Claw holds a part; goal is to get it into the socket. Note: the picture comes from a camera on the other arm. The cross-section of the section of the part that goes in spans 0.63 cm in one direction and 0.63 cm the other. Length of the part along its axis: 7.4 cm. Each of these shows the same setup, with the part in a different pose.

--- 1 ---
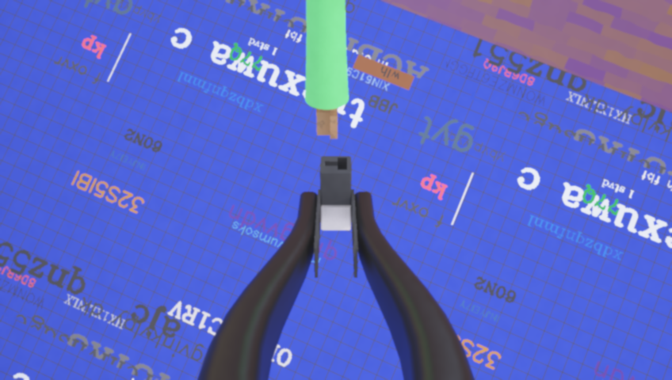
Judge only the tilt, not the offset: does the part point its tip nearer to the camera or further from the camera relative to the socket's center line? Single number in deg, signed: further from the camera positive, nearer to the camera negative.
-1

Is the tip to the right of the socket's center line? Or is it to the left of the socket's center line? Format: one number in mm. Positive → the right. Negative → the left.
-2.6

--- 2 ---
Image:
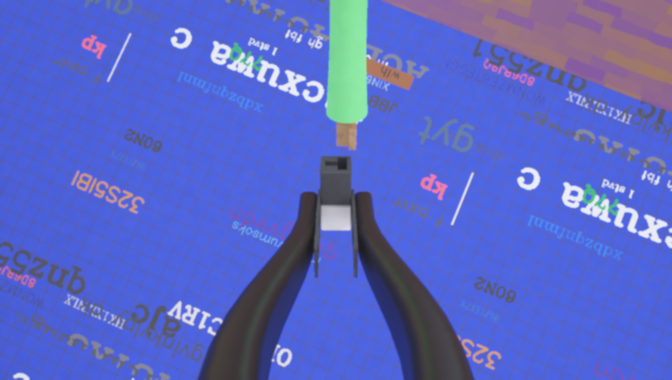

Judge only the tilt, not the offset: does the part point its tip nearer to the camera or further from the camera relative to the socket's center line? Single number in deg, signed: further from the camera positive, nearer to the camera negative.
0

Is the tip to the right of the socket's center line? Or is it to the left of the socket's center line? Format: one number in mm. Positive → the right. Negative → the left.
+3.3

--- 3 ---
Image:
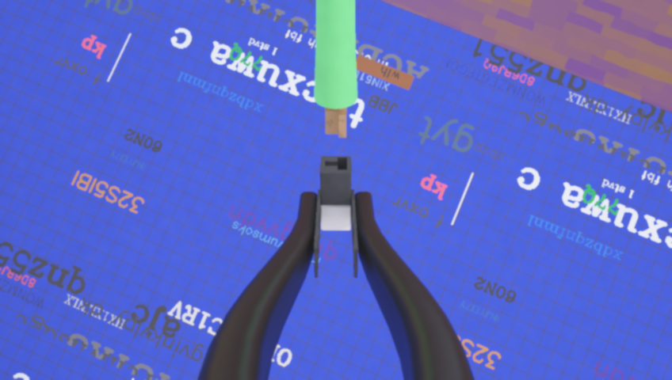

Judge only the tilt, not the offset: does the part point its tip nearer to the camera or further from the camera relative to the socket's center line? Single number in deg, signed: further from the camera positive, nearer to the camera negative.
0

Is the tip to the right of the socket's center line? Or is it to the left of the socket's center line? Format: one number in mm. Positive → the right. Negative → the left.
0.0

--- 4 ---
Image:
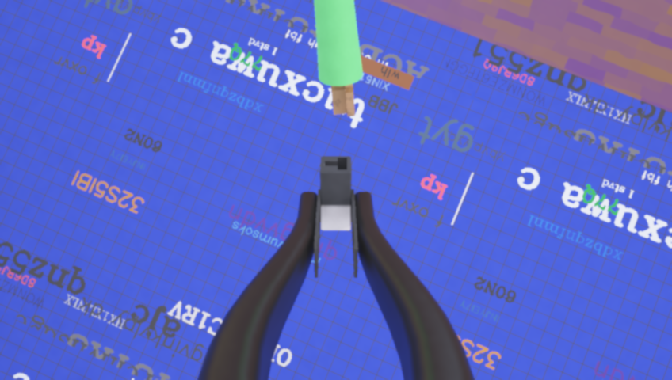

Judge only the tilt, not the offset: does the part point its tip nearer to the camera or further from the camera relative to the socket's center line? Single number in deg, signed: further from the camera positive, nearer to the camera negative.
-1

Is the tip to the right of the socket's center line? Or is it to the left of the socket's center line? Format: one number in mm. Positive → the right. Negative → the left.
+2.5

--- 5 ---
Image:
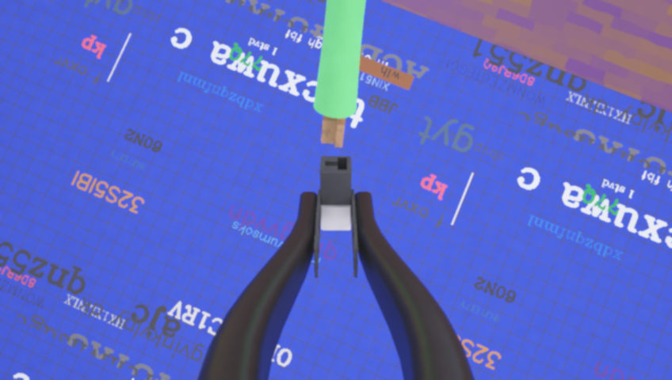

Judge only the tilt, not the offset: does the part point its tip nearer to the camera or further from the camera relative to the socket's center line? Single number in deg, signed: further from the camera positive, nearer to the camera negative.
-2

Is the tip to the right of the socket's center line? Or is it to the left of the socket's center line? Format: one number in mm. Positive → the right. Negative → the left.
-1.4
